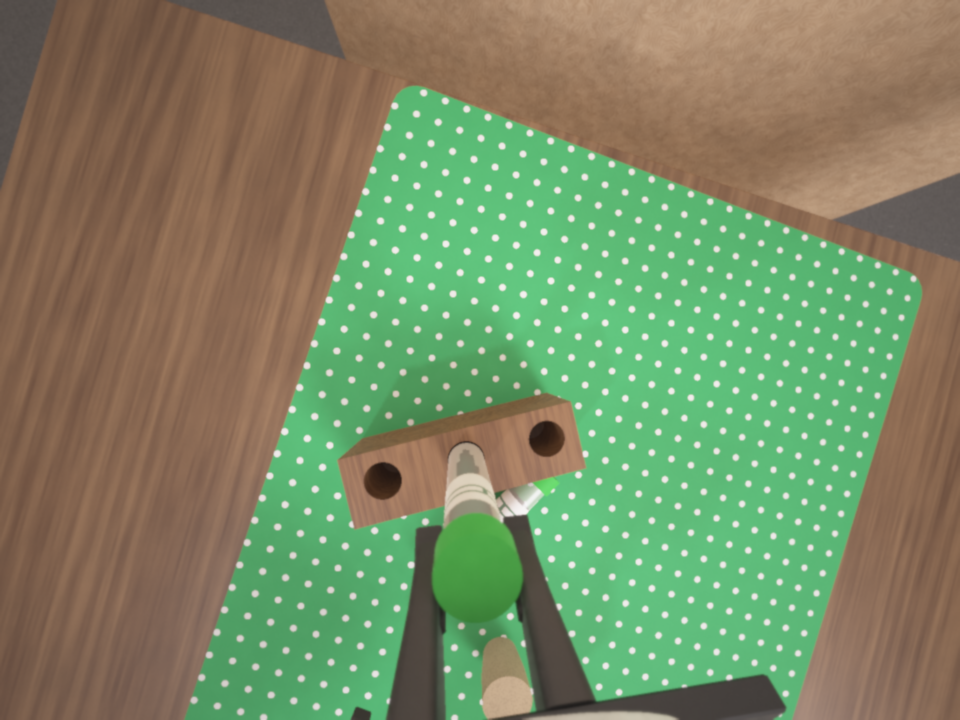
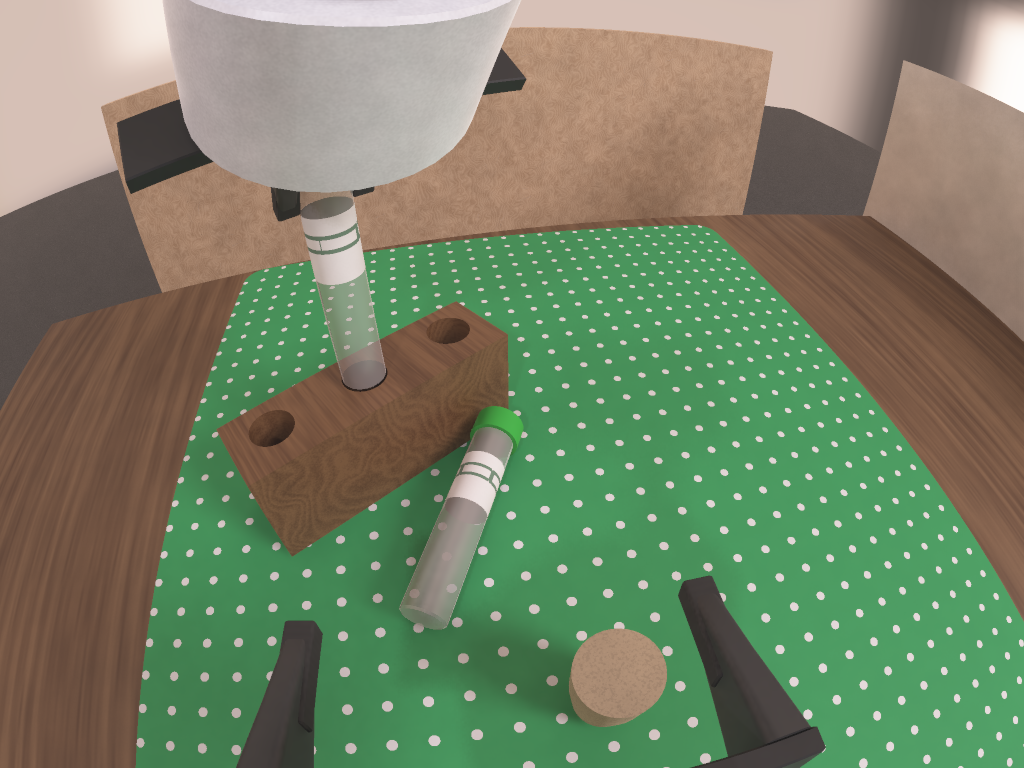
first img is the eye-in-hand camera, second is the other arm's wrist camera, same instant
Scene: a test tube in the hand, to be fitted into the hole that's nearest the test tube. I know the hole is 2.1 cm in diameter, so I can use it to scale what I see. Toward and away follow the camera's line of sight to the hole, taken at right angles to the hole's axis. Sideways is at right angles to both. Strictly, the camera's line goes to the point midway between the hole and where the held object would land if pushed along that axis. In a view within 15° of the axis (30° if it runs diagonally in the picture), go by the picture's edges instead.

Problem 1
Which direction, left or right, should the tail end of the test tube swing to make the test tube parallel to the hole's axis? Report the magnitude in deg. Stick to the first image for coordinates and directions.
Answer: Right, 0.3 degrees
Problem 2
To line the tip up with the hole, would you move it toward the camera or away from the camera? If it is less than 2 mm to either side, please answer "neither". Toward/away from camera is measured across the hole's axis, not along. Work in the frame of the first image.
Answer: neither
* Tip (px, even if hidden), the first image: [466, 460]
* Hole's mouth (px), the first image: [466, 459]
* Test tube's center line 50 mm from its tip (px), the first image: [469, 494]
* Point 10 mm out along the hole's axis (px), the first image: [466, 464]
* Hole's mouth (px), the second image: [364, 375]
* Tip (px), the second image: [364, 375]
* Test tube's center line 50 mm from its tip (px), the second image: [341, 278]
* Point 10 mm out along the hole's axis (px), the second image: [360, 358]
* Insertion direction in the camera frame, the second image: [0.00, 0.73, 0.68]
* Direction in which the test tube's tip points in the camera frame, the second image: [0.01, 0.73, 0.69]
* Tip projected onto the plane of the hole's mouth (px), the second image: [364, 375]
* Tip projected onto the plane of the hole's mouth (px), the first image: [466, 460]
